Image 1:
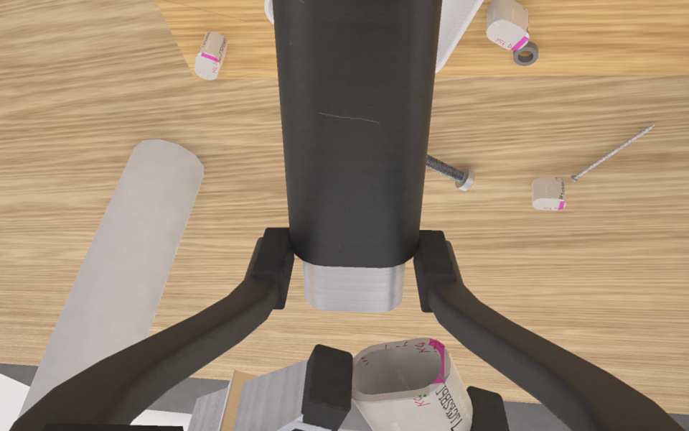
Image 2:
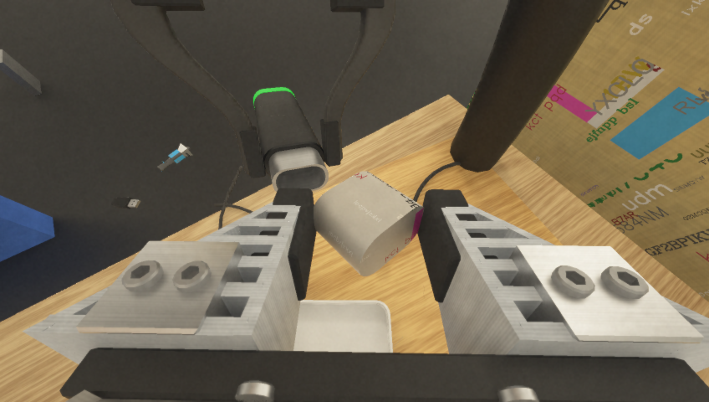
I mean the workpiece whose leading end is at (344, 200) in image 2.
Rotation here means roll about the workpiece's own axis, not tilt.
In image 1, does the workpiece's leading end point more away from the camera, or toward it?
toward
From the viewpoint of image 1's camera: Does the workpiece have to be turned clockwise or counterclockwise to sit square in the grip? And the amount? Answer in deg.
counterclockwise, 4°
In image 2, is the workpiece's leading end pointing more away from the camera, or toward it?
away
